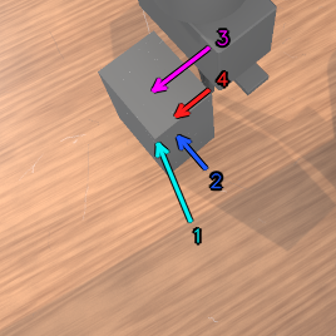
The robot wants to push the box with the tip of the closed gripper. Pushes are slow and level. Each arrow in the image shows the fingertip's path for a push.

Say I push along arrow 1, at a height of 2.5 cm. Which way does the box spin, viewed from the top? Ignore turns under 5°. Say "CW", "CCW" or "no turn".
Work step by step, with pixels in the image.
The push goes from (190, 220) to (158, 144).
In the image, it goes mostly up.
The center of mass is at (161, 107). Projected to the push's height, it's at (163, 116).
The push's line passes left of the center of mass.
Pushing up, left of the center of mass, turns it clockwise.
Answer: CW
